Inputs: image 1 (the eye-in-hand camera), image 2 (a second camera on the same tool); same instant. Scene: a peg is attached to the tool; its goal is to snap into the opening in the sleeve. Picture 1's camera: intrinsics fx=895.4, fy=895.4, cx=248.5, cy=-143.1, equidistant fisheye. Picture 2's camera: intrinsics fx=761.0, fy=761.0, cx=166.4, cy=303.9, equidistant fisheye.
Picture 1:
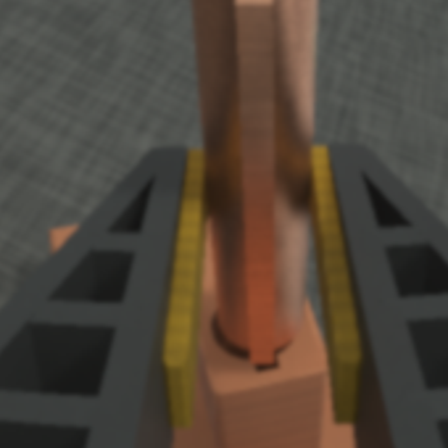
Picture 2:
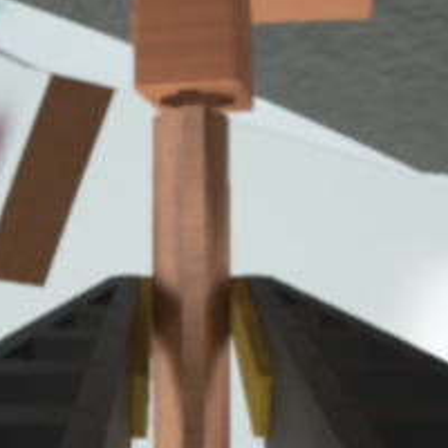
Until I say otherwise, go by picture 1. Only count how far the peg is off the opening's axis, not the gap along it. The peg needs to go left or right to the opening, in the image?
Left
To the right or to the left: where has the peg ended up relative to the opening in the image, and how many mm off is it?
To the right, 1.1 mm
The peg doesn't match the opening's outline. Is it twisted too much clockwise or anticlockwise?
clockwise
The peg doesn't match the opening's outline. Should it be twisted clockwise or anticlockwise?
anticlockwise
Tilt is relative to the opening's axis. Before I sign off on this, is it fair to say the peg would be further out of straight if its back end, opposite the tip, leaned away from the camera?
No
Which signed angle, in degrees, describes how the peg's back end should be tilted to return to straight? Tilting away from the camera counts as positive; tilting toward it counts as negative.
+3°
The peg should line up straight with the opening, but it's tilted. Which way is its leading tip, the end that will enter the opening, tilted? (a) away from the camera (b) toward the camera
a
